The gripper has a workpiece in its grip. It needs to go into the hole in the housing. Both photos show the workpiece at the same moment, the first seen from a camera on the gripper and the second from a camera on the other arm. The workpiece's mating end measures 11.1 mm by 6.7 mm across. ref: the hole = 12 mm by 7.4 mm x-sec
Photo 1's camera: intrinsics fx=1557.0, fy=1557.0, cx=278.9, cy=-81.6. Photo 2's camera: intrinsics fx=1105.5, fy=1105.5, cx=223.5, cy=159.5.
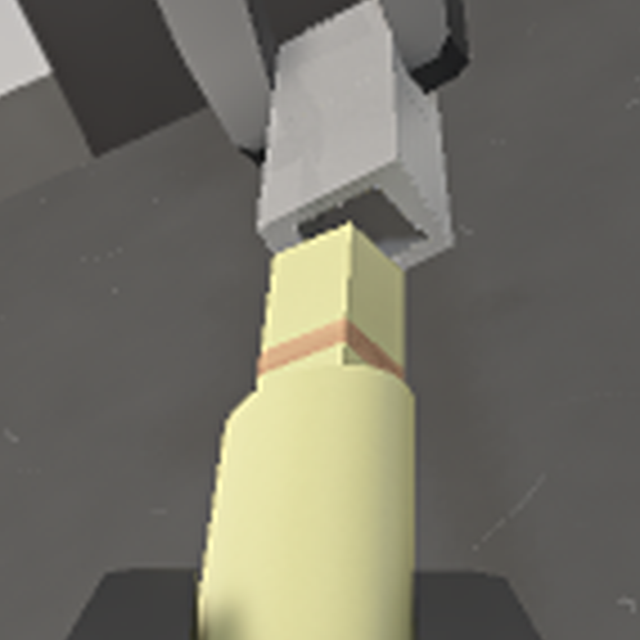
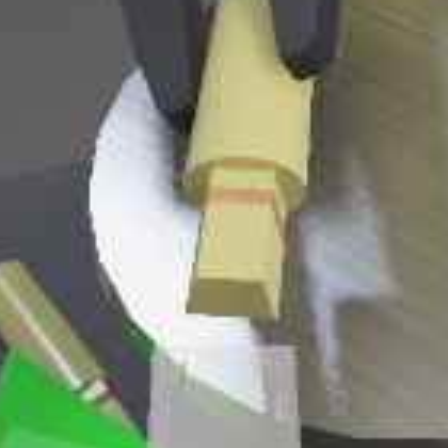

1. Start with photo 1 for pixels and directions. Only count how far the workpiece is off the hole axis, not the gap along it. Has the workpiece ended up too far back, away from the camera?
No

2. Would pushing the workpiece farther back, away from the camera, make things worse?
No

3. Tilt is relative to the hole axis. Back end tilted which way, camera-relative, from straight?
Away from the camera.

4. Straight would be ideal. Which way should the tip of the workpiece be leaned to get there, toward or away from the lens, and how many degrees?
Away from the lens, 7°

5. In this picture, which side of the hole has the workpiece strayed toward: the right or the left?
It has strayed toward the left.

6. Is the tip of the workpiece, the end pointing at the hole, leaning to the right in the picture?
Yes
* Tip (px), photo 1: (331, 264)
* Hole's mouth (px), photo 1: (354, 237)
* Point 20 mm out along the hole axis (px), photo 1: (354, 359)
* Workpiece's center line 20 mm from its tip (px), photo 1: (318, 425)
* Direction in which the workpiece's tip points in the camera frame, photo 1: [0.08, -0.43, 0.90]
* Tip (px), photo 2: (230, 298)
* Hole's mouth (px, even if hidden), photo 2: (224, 374)
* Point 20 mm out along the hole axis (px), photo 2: (224, 241)
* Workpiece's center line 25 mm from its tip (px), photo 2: (246, 164)
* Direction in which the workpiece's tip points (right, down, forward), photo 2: [-0.09, 0.62, -0.78]
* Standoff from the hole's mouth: 8.5 mm
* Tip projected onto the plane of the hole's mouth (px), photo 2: (230, 359)
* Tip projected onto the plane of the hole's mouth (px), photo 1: (332, 217)

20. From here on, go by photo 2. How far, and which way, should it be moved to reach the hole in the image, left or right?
0.7 mm left

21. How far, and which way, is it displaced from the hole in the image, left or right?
0.7 mm right
